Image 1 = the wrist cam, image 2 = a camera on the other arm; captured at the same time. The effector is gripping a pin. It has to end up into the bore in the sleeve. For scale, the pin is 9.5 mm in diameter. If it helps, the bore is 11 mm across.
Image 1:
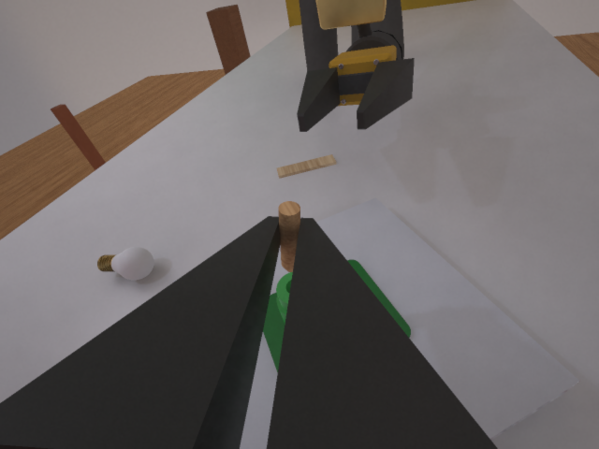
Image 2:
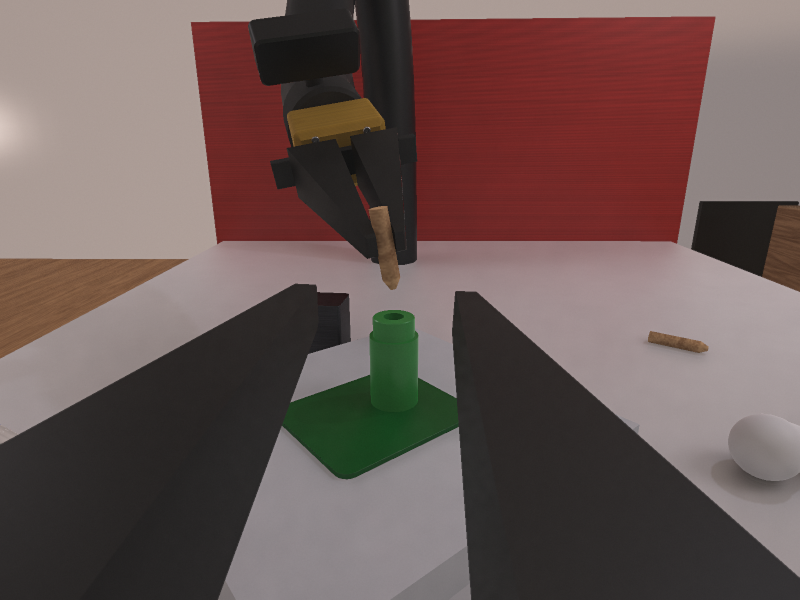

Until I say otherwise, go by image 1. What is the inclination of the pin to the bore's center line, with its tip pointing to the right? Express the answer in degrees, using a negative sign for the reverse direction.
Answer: -9

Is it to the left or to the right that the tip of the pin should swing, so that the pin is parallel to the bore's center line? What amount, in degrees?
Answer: right, 9°

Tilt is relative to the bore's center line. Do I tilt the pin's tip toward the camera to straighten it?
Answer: Yes.

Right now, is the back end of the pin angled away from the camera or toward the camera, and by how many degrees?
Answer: Toward the camera, 3 degrees
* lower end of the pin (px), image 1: (290, 269)
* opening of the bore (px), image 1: (295, 286)
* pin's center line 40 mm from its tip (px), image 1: (289, 212)
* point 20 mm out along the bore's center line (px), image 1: (288, 263)
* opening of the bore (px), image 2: (393, 316)
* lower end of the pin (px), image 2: (393, 288)
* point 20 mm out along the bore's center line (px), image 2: (393, 280)
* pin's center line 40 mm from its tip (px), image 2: (378, 213)
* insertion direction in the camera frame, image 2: [0.00, 0.95, 0.31]
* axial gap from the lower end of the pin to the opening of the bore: 15.3 mm
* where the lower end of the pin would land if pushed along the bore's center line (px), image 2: (393, 316)
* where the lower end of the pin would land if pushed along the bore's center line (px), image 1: (295, 286)
